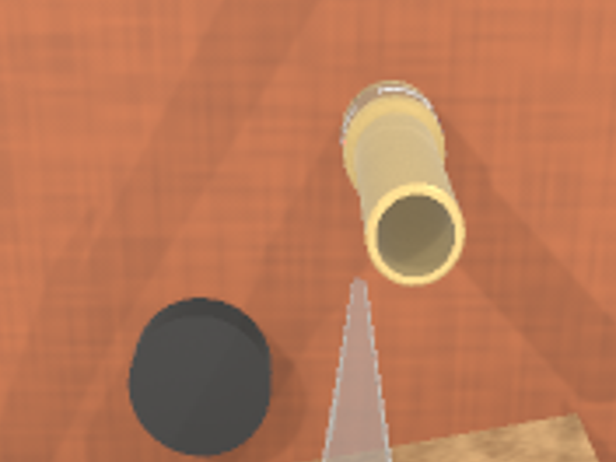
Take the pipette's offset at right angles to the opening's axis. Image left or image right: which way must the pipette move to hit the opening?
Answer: Image right
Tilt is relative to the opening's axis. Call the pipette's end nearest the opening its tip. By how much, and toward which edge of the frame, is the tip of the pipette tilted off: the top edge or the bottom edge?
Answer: 12° toward the top edge
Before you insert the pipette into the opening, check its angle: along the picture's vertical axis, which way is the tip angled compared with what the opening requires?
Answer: Up
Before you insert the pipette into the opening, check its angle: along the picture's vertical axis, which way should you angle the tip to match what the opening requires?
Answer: Down
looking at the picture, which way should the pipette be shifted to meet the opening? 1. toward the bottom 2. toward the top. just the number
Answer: 2
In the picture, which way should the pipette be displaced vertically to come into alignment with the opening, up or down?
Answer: Up
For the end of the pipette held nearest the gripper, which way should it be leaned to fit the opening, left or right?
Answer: right
